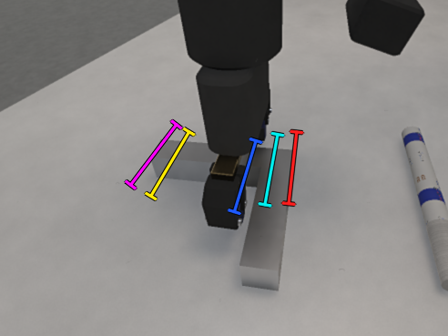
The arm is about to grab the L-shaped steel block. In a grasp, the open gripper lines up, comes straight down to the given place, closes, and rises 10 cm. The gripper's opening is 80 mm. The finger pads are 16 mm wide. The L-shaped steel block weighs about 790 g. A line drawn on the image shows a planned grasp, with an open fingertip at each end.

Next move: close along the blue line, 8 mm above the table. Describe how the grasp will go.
It's held firmly, and lifts cleanly.
